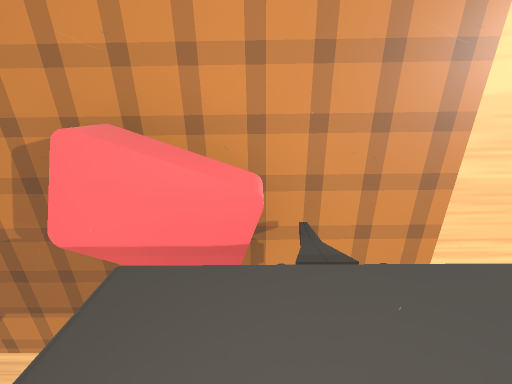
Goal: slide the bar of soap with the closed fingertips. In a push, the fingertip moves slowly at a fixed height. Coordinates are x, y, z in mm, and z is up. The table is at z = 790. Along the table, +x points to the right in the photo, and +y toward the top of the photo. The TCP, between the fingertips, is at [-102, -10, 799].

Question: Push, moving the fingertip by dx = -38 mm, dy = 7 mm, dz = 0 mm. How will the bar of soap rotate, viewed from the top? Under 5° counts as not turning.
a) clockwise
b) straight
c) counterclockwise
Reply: b

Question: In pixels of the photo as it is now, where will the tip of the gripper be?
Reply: [233, 214]

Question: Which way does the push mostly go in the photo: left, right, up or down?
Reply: left

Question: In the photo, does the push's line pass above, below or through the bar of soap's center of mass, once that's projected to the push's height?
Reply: Through it

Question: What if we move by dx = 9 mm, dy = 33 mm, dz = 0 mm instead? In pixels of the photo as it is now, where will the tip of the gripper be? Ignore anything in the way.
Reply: [324, 167]
